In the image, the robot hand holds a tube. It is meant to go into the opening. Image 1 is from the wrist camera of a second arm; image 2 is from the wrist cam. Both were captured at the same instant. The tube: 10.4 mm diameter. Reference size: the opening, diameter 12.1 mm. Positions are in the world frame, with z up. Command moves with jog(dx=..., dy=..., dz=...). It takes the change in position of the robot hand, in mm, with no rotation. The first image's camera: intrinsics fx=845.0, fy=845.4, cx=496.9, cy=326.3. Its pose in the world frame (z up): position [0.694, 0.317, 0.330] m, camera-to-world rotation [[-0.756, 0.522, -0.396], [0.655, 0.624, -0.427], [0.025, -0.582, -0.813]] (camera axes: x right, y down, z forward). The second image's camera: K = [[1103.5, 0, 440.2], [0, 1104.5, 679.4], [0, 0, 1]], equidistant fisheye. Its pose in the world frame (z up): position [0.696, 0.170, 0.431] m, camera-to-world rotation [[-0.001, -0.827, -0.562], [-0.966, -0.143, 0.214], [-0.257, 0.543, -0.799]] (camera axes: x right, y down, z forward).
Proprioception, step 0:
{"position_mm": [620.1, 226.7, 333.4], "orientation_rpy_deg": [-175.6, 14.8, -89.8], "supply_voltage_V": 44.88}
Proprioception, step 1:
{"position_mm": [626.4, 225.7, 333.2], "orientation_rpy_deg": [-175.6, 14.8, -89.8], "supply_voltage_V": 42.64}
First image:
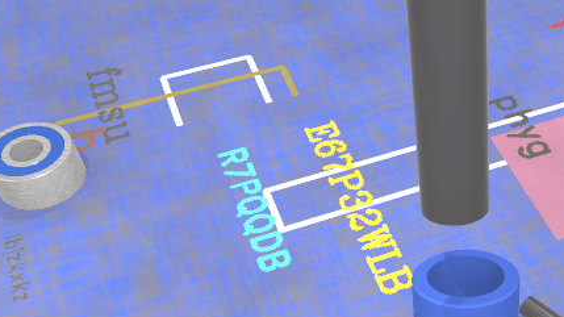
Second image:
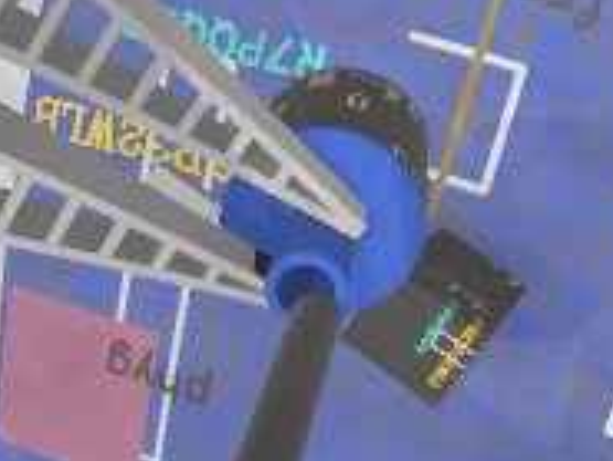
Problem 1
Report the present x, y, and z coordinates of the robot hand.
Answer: [626.4, 225.7, 333.2]
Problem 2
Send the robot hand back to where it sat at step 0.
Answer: jog(dx=-6.3, dy=1.0, dz=0.2)
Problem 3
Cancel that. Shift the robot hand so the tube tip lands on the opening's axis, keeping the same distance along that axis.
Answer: jog(dx=0.7, dy=3.2, dz=1.0)
